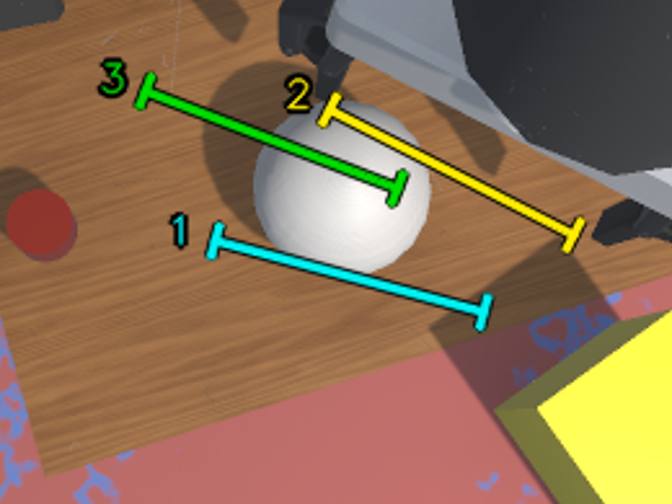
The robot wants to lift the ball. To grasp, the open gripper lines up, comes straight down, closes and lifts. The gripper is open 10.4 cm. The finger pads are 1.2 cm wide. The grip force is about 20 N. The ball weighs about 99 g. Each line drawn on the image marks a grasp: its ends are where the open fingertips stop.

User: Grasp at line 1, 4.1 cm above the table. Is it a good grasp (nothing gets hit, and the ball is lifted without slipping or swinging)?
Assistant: No.
